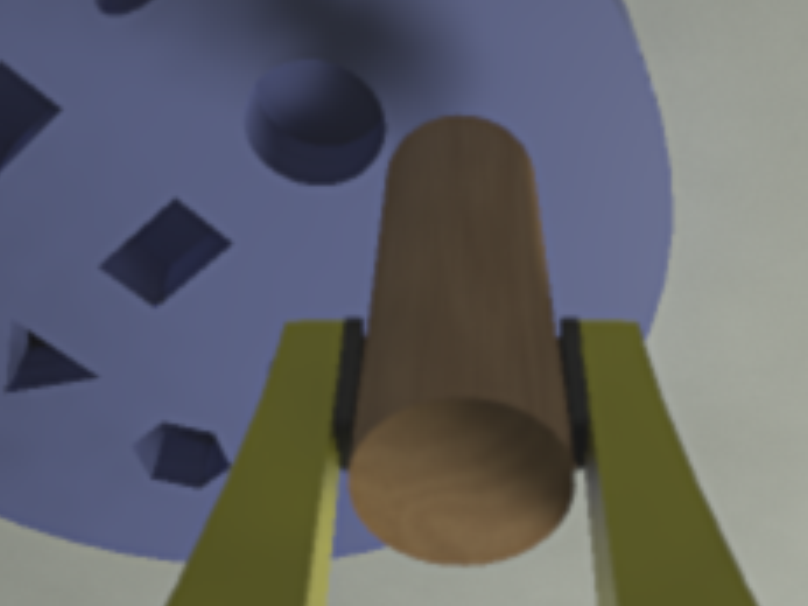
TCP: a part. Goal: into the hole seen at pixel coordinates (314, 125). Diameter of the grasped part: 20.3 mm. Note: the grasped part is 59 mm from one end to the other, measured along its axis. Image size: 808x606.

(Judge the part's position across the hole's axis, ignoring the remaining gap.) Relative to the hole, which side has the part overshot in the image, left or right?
Right
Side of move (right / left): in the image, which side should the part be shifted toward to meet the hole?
Left
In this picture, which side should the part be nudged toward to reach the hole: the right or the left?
It should be nudged toward the left.
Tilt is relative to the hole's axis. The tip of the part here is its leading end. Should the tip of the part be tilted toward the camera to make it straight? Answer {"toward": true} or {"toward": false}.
{"toward": true}
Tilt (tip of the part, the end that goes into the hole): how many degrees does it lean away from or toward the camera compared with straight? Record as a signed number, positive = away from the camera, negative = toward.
5°
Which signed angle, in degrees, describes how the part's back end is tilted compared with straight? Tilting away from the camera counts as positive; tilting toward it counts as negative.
-5°
